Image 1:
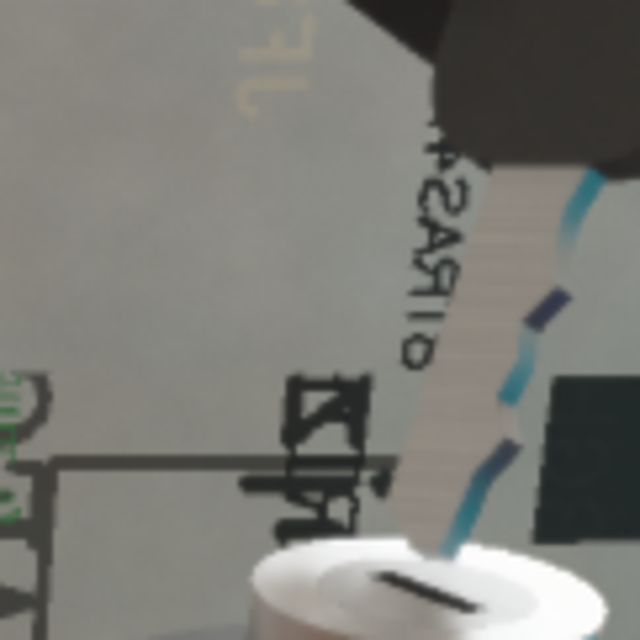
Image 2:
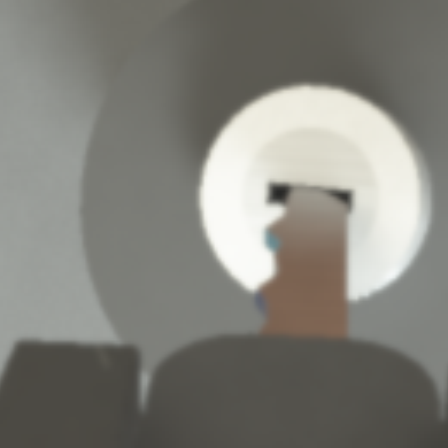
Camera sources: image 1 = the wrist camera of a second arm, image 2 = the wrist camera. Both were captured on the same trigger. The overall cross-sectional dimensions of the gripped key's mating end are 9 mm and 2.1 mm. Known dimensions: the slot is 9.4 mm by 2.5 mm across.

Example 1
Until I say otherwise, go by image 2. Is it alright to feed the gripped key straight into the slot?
No. Tilt the gripped key's tail end 8 deg to the left and 31 deg toward the top of the picture, pivoting on its tip. Then push it straight in.
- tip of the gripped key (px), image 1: (431, 556)
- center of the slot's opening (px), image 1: (427, 592)
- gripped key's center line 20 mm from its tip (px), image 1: (520, 274)
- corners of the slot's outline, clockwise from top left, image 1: (364, 576), (390, 570), (491, 609), (465, 615)
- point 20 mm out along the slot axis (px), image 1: (462, 296)
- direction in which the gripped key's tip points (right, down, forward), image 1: [-0.30, 0.95, -0.07]
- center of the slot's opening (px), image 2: (309, 197)
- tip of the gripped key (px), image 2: (305, 197)
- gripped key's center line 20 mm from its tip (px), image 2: (299, 303)
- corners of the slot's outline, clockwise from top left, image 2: (268, 181), (354, 190), (351, 213), (265, 204)
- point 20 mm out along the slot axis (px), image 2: (269, 194)
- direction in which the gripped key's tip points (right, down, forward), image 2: [-0.04, -0.52, 0.85]
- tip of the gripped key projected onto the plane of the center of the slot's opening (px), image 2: (309, 197)
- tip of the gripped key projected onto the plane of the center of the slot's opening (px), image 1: (427, 592)

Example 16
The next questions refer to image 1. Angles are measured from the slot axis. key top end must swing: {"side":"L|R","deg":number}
{"side":"L","deg":11}

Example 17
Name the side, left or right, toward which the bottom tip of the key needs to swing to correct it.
right
